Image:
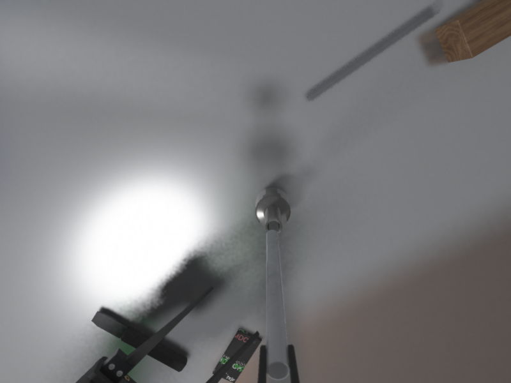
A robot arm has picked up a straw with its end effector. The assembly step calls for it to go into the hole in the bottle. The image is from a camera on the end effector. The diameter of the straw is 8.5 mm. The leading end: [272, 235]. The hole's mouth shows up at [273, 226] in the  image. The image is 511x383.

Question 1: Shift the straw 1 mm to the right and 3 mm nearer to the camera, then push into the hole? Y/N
No. That move goes the wrong way. Move the straw 1 mm to the right and 3 mm further from the camera. Then slide it straight in.
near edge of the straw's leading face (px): [271, 229]
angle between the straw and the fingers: 1°
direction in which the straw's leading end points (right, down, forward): [0.03, -0.28, 0.96]
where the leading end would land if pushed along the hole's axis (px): [271, 223]
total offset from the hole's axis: 3 mm
